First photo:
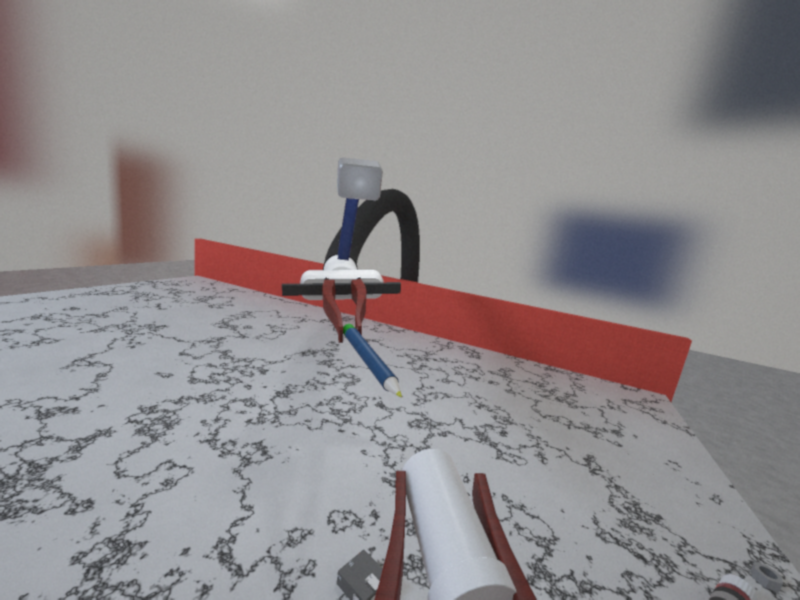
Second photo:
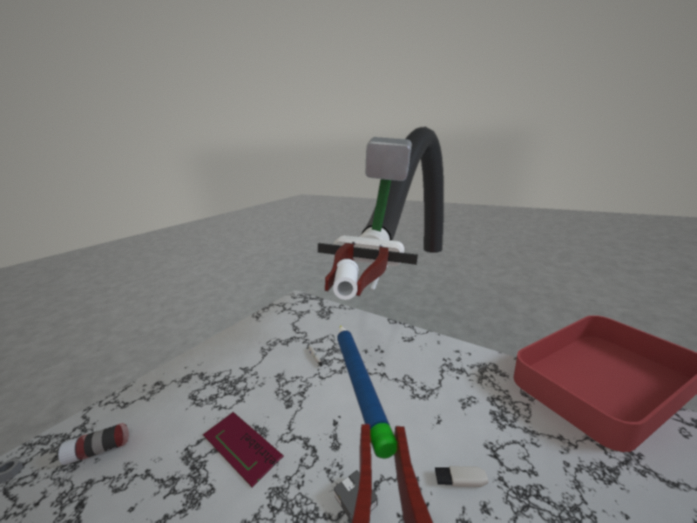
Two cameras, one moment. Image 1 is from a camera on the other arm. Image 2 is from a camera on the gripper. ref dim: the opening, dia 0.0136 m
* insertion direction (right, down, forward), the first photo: [0.19, 0.32, -0.93]

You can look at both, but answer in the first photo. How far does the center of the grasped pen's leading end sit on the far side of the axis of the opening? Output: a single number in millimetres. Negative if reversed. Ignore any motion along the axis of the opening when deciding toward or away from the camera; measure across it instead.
5.1

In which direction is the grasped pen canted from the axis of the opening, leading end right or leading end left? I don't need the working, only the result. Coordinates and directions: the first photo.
right

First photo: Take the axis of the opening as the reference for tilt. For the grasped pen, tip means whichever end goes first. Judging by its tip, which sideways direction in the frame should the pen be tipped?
Left
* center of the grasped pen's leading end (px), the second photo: (340, 326)
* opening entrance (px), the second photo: (345, 288)
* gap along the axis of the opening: 56.4 mm
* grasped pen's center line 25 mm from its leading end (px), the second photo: (348, 346)
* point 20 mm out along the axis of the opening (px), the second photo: (344, 298)
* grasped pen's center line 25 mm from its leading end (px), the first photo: (383, 374)
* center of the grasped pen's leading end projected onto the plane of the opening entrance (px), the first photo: (429, 480)

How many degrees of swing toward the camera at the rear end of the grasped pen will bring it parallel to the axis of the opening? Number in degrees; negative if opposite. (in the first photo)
-3.9

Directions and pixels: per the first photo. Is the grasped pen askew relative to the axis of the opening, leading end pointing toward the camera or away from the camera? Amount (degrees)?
away, 3.9 deg
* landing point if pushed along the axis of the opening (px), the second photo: (343, 293)
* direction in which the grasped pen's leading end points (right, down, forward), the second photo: [-0.21, -0.30, 0.93]
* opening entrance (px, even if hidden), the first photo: (428, 470)
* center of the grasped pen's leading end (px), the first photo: (401, 396)

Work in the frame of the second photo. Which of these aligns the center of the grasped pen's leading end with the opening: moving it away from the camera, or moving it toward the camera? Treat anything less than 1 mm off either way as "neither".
toward
